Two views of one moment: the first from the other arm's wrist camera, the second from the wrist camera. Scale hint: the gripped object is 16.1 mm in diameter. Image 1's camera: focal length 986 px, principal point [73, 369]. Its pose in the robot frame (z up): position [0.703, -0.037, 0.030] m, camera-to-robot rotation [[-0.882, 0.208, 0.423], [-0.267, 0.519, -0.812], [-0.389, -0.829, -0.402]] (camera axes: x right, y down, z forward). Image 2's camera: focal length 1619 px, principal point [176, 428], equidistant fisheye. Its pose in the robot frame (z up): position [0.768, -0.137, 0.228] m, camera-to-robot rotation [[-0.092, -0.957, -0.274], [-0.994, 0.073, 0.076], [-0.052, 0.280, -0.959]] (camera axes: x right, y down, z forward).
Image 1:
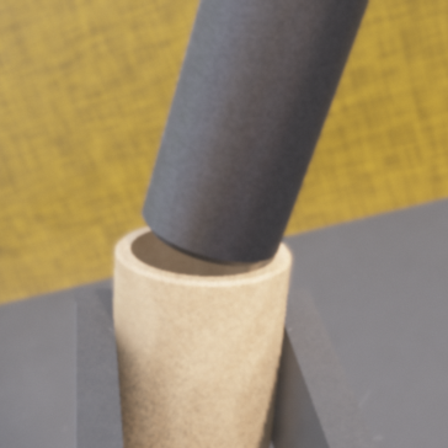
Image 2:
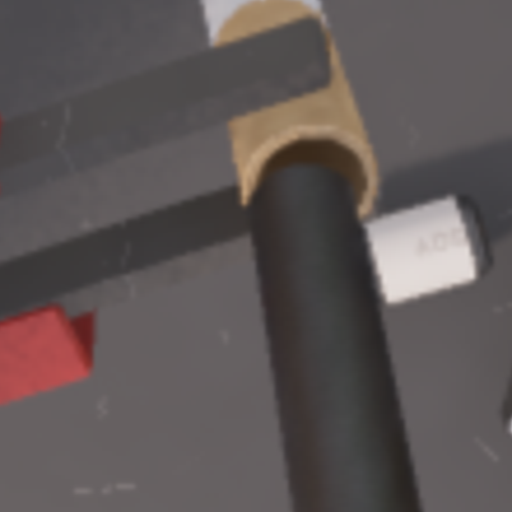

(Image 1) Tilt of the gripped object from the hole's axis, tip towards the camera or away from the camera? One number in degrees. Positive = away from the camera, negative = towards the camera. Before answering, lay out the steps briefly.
If it were straight, the gripped object would be seen about 70° from end-on
It's seen about 68° from end-on
Its tail end leans 70 - 68 = 2° towards the camera, so its tip points away from the camera
Final answer: 2

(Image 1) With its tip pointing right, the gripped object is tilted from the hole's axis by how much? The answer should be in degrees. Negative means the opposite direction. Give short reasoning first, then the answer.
Tip at [207, 237]
20 mm back along its center line: [263, 63]
If it were straight, that would be at [219, 55]
The difference has a component of 43.7 px right
At about 9.74 px/mm, that's 43.7 / 9.74 = 4.5 mm
Its tail end leans asin(4.5 / 20) = 13° that way, so its tip points left
Final answer: -13

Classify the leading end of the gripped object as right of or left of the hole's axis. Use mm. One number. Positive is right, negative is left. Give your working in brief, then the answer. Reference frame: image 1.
Tip at [207, 237], hole at [202, 249]
Gap along the axis ≈ 2.2 mm
Pushed straight in, it lands at [206, 255]
Its miss has a component of 4.3 px right
Scale that way ≈ 8.7 px/mm
Offset = 4.3 / 8.7 = 0.5 mm
Final answer: 0.5

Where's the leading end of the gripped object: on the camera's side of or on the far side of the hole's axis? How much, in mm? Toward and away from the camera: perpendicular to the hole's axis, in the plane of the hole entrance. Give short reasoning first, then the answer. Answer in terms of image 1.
Image 1: tip at [207, 237], hole at [202, 249]
Image 2: tip at [300, 200], hole at [311, 186]
Let g be the gap along the axis, d the offset away from image 1's camera, and s the offset to the right in image 1
s ≈ 0.5 mm
In image 1 it looks 1.4 mm out along the axis: 0.94 g + 0.35 d = 1.4
In image 2 it looks -2.0 mm across the axis (right is positive): 1.0 d - 0.04 s = -2.0
Solving: g = 2.2 mm, d = -2.0 mm
Final answer: 2.0 mm to the camera's side

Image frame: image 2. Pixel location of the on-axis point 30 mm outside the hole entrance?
[341, 298]

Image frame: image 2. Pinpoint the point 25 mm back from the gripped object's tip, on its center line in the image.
[323, 325]

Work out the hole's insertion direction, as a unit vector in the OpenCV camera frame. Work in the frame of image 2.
[-0.07, -0.62, 0.78]

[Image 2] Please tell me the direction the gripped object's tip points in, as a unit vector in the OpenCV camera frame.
[-0.08, -0.78, 0.62]

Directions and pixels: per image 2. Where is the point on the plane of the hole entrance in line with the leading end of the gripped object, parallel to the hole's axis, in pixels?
[298, 192]
